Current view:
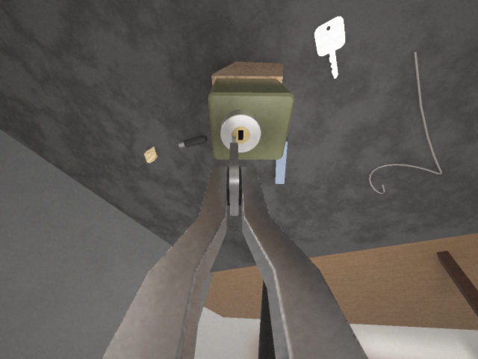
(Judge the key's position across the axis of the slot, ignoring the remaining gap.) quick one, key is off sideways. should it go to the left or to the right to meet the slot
to the right
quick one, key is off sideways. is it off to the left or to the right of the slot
to the left
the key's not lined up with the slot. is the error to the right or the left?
to the left
